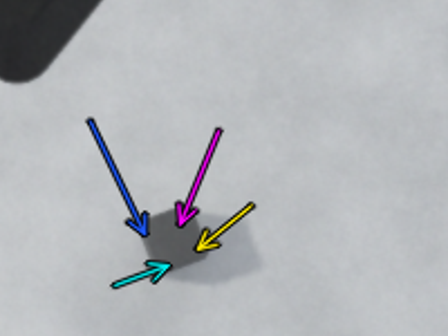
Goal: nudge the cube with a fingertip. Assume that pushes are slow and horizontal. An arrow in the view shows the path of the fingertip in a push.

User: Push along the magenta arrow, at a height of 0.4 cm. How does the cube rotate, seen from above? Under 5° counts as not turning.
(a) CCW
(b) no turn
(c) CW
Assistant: b
